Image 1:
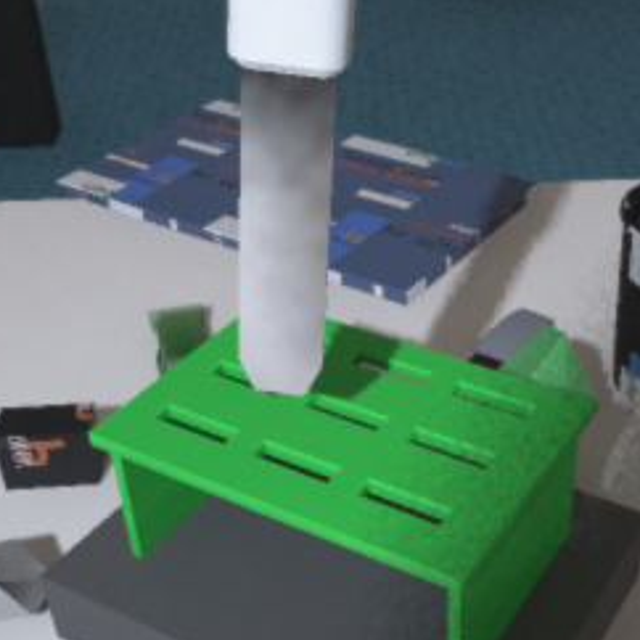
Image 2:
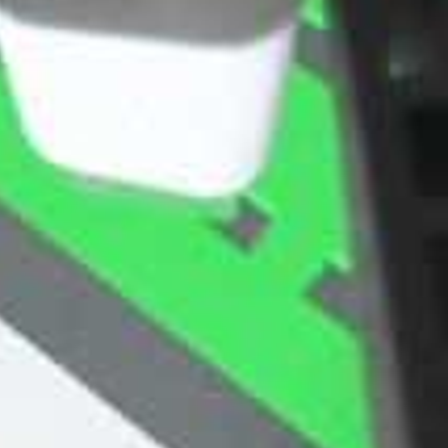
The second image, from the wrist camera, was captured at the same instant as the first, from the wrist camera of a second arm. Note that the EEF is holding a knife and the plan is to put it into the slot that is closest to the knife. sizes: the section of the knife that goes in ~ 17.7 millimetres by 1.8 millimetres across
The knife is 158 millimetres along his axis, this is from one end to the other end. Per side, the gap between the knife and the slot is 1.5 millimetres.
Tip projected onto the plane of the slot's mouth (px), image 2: (178, 220)
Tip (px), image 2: (156, 204)
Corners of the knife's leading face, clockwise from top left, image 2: (111, 190), (203, 210), (201, 218), (109, 198)

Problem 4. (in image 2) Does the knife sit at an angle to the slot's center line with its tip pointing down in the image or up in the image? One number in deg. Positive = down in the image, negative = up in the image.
3

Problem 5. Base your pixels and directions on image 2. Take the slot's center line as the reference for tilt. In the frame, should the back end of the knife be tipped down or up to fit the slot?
down

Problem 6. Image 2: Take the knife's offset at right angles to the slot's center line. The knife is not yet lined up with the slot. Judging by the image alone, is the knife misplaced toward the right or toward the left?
Toward the left

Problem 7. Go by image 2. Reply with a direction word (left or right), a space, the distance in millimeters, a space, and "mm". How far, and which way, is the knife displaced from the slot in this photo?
left 1.5 mm

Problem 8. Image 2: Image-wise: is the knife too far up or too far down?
Too far down
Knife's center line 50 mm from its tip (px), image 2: (154, 135)
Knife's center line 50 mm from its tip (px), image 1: (286, 173)

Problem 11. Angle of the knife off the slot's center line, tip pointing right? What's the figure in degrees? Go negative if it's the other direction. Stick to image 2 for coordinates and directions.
-6
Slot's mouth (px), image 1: (294, 460)
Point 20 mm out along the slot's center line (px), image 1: (288, 390)
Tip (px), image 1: (279, 391)
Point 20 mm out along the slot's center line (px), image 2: (174, 164)
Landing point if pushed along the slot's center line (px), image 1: (288, 474)

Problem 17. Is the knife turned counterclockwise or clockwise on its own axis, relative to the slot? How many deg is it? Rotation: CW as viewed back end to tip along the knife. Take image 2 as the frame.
Counterclockwise, 24°

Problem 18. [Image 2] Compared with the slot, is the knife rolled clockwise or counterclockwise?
Counterclockwise
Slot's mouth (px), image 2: (191, 180)

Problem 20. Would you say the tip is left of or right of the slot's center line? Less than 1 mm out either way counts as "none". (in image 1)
Left

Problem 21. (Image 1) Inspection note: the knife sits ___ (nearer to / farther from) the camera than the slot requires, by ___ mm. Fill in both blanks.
Nearer to, 4.6 mm

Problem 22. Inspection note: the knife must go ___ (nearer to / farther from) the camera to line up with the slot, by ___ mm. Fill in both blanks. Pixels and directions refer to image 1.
Farther from, 4.6 mm

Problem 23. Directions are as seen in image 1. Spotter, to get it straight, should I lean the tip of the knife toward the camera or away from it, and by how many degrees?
Away from the camera, 2°

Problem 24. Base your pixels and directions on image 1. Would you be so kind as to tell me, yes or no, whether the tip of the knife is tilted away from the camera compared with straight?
No
